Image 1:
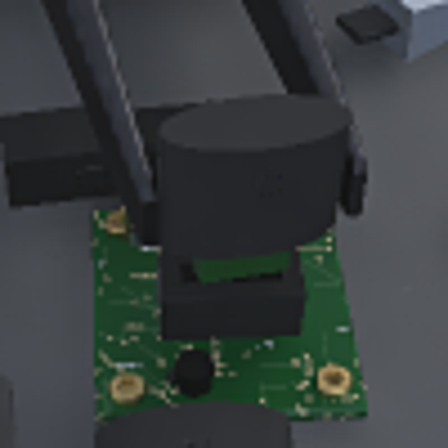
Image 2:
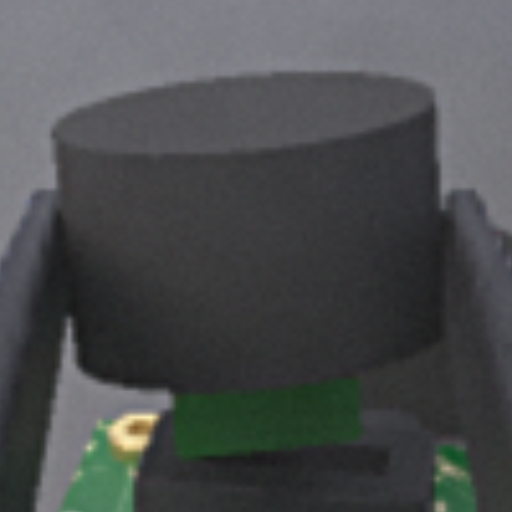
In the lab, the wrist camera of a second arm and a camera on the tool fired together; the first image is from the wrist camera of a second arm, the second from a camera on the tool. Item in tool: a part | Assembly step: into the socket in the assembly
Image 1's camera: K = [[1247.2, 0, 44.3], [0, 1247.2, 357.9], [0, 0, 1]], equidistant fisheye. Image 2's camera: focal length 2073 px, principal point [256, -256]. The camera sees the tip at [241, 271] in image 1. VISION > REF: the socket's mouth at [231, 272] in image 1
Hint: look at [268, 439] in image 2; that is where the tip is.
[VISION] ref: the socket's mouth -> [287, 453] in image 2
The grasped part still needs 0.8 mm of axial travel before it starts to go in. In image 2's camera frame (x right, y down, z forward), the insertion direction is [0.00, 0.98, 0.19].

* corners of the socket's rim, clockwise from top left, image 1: [179, 264], [279, 261], [282, 279], [181, 283]
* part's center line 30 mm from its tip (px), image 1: [257, 127]
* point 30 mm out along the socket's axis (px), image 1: [237, 138]
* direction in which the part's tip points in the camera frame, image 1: [0.02, 0.70, 0.71]
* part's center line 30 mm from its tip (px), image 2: [245, 122]
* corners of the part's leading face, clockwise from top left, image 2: [179, 439], [354, 420], [358, 440], [181, 459]
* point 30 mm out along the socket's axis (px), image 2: [288, 123]
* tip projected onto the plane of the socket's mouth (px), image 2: [268, 448]
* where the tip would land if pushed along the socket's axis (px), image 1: [241, 274]
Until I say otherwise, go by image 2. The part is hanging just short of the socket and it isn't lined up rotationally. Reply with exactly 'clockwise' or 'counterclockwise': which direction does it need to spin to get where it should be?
clockwise
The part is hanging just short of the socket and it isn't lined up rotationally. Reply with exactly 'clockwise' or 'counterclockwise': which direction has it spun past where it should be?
counterclockwise
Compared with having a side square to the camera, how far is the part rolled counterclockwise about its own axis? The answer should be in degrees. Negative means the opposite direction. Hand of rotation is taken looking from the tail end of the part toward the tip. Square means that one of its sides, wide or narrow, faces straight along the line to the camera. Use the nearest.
3
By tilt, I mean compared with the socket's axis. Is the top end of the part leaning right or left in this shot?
Left.
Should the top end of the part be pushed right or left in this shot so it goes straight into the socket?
Right.
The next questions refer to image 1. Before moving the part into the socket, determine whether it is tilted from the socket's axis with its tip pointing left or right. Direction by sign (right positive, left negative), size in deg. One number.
-2
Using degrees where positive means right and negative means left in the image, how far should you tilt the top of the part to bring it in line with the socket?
-2°
